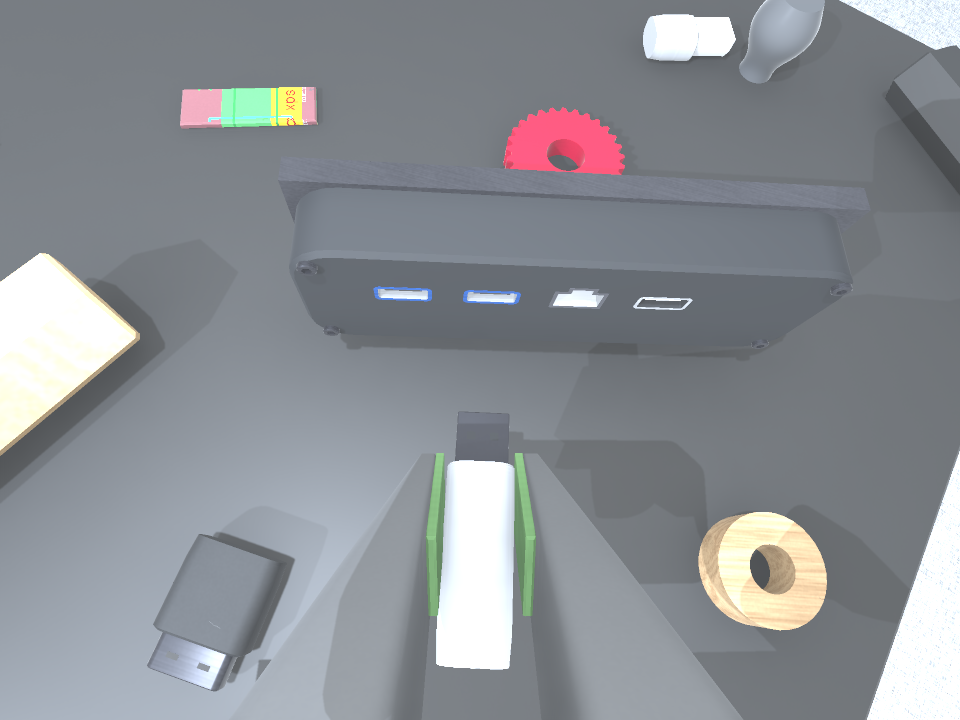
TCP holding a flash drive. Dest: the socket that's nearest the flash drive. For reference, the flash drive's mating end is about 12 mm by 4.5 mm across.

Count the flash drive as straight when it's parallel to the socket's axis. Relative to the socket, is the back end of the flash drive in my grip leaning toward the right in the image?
No
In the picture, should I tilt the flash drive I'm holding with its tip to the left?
Yes
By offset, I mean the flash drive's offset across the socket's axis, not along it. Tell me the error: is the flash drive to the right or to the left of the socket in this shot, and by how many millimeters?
To the left, 2.3 millimeters
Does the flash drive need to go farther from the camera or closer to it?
Farther from the camera, by 2.8 mm.
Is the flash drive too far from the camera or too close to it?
Too close to the camera, by 2.8 mm.
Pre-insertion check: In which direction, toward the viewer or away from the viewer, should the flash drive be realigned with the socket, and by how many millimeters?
Away from the viewer, 2.8 mm
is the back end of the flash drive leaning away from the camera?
no
